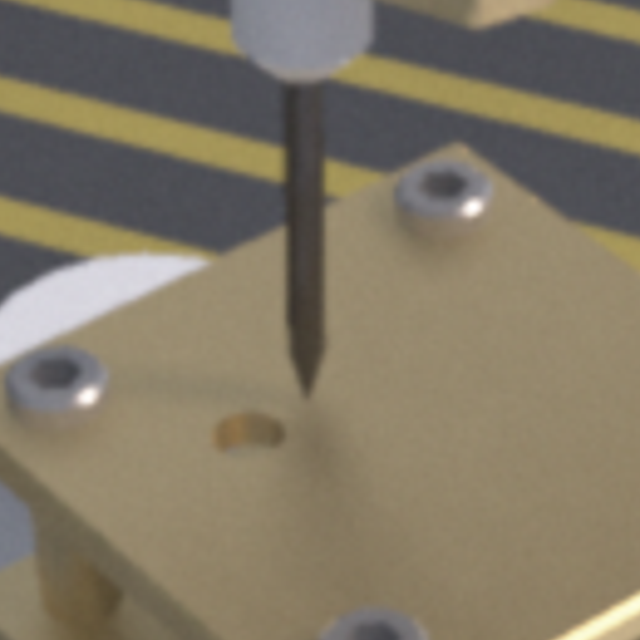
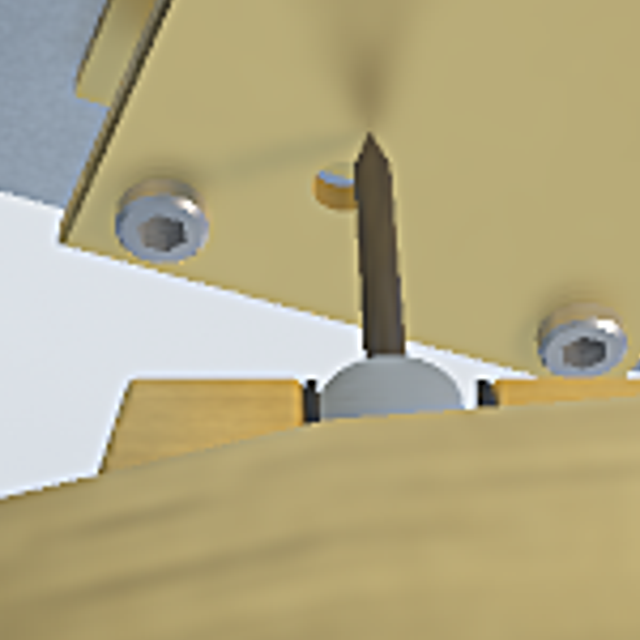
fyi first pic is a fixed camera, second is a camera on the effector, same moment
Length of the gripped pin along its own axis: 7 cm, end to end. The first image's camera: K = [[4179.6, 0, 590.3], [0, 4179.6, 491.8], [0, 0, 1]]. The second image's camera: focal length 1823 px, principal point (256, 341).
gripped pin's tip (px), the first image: (307, 397)
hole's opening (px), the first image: (248, 434)
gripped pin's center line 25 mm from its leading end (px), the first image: (301, 26)
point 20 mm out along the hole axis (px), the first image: (225, 155)
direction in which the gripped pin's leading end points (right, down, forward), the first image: [-0.03, 0.81, 0.58]
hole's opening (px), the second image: (345, 186)
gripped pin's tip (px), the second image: (369, 135)
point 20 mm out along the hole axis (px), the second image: (357, 424)
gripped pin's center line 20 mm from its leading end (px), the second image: (385, 352)
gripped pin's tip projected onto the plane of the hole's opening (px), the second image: (369, 133)
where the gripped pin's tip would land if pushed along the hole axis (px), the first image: (307, 399)
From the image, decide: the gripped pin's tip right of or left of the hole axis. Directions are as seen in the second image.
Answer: right
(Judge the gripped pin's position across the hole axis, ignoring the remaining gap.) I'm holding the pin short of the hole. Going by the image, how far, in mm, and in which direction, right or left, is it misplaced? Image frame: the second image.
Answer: 1.7 mm, right
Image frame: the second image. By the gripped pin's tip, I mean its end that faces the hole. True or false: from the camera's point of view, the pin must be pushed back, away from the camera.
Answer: True
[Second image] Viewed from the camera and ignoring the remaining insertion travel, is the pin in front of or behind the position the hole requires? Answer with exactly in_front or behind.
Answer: in_front
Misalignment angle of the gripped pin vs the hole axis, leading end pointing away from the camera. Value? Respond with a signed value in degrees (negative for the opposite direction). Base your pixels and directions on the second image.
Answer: 4.9
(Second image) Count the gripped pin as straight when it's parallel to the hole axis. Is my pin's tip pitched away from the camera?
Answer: Yes.
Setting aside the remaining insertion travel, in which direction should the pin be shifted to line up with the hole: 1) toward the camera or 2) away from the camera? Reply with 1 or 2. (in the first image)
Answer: 1
